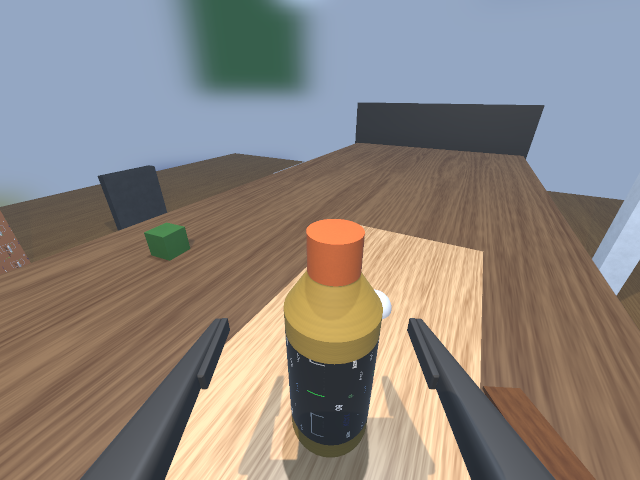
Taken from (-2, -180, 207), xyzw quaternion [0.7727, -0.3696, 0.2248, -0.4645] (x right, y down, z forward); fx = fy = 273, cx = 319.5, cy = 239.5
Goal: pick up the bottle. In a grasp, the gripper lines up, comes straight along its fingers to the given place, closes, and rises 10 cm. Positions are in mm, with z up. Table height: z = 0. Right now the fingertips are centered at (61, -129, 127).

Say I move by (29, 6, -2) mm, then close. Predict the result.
It slips out as the fingers close.
